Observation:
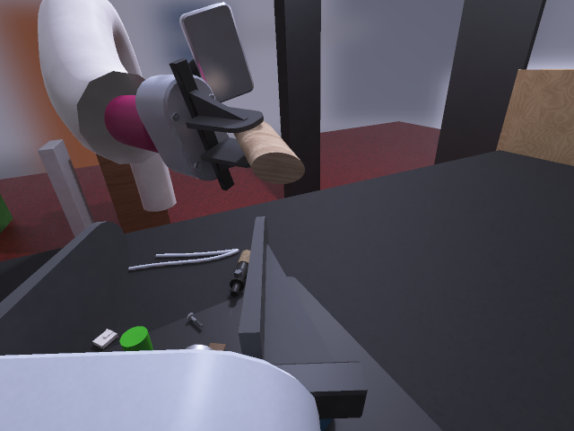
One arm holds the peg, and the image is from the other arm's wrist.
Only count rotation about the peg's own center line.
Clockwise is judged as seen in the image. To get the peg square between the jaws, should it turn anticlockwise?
Yes
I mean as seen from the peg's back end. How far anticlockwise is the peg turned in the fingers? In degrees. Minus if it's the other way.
30
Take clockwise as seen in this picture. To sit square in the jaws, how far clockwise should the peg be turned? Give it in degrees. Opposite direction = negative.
-30
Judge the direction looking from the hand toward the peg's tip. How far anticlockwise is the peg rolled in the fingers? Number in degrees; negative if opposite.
30
